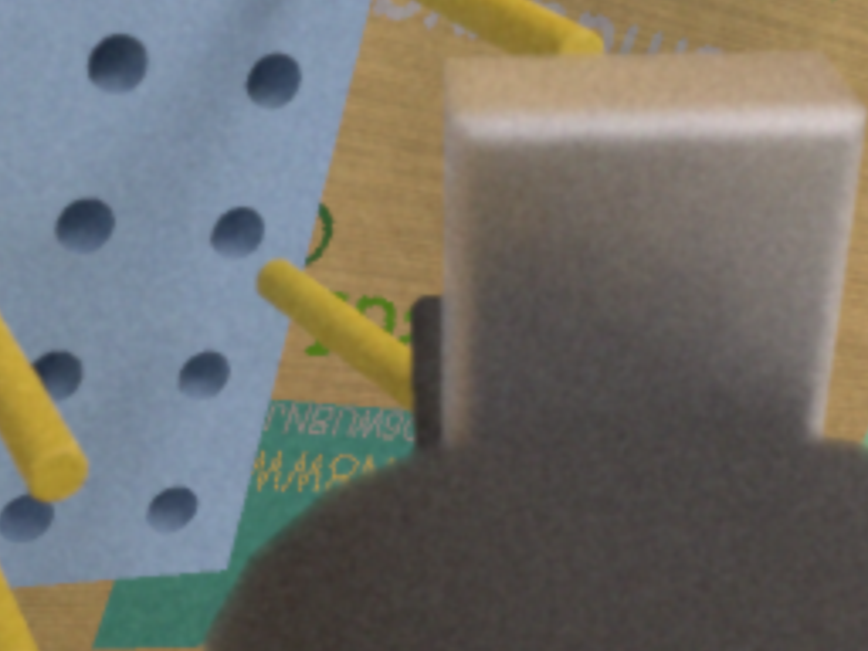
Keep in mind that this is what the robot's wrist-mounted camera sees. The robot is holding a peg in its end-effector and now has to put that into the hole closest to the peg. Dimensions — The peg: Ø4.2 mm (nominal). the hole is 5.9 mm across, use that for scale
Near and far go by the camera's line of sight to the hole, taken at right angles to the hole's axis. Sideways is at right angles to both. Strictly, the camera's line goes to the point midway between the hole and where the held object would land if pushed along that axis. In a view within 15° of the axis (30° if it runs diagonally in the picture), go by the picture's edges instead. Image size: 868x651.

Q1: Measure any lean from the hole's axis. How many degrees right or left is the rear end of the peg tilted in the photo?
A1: 6° right.

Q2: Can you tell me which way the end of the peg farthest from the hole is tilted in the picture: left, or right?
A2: Right

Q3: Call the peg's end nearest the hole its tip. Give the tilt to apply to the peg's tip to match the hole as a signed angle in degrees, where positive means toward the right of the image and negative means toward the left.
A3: +6°
